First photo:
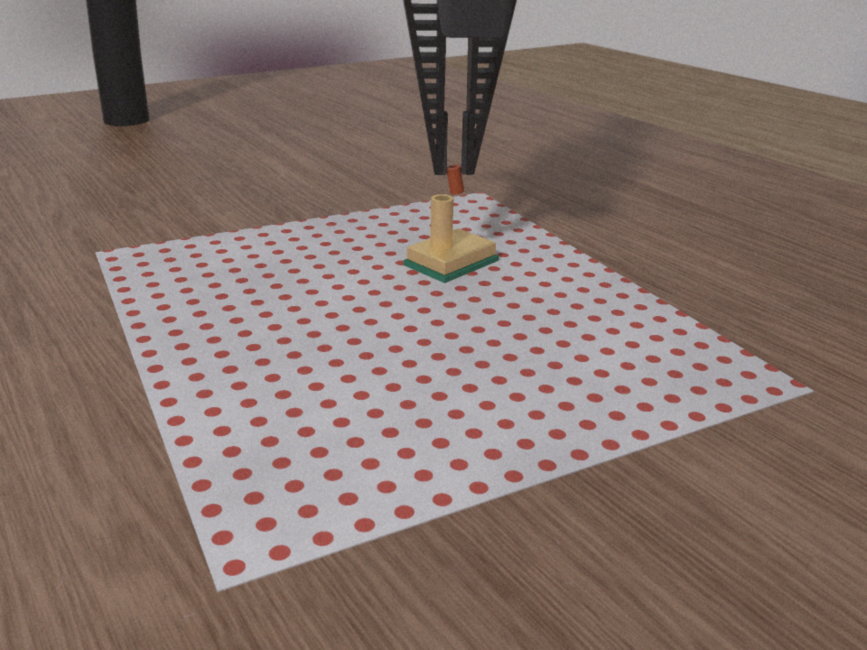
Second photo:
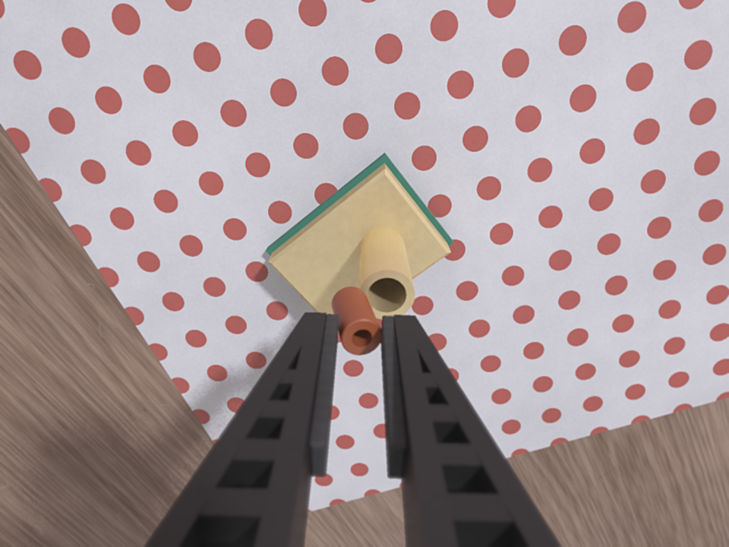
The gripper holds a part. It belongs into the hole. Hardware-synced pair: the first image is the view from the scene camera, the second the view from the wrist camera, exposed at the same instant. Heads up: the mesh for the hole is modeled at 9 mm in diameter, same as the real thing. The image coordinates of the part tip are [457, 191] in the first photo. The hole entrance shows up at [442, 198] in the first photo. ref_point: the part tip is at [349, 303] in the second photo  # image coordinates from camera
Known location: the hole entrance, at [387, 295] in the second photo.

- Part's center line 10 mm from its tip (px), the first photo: [454, 175]
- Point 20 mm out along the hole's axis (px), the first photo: [443, 163]
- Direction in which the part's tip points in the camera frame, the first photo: [0.17, 0.86, 0.49]
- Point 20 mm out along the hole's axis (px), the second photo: [391, 343]
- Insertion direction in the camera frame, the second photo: [0.00, -0.41, 0.91]
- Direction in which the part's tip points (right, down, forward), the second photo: [-0.19, -0.40, 0.90]
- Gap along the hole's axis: 3.5 mm
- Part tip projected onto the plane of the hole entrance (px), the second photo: [350, 295]
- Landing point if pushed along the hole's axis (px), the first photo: [457, 197]
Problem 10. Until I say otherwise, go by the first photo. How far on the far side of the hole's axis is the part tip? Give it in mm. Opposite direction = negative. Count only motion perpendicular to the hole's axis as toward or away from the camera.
1.3
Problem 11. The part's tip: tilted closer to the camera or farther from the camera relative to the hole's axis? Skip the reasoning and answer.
Farther
